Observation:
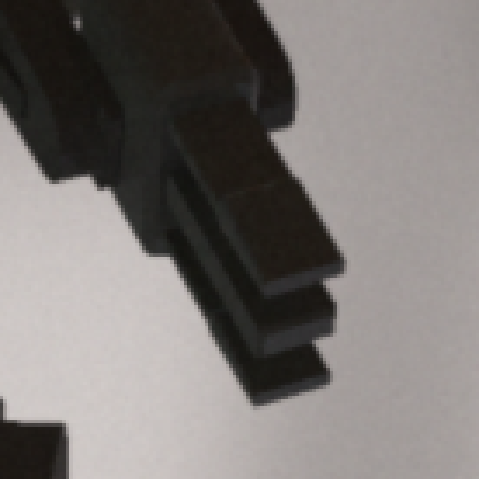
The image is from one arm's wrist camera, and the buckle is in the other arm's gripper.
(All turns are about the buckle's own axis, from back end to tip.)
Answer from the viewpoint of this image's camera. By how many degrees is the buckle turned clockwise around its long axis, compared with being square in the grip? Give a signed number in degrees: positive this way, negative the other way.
-2.6
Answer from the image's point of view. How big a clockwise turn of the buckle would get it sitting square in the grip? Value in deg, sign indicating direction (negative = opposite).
2.6
